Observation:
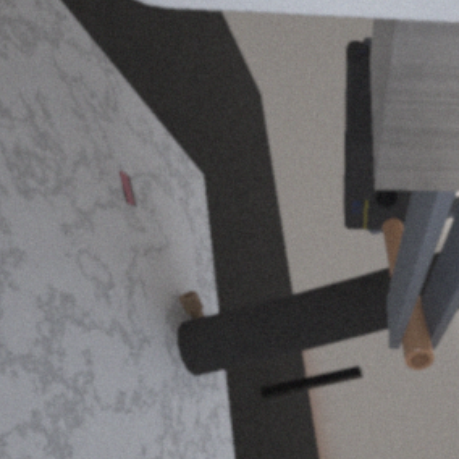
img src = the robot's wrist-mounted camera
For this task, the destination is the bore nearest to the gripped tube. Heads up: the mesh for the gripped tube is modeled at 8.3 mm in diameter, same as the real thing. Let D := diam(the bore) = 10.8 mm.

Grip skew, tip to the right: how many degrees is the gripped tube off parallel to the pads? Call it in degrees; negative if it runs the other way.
0
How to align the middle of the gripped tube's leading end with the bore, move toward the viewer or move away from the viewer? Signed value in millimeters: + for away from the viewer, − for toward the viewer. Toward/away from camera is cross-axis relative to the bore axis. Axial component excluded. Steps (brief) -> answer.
Tip at (392, 227), bore at (387, 198)
Gap along the axis ≈ 41.6 mm
Pushed straight in, it lands at (384, 185)
Its miss has a component of 13.3 px toward the viewer
Scale that way ≈ 1.98 px/mm
Offset = 13.3 / 1.98 = 6.7 mm
Answer: 6.7
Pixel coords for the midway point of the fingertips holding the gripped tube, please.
(410, 323)
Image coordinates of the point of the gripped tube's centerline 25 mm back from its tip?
(399, 260)
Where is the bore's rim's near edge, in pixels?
(384, 187)
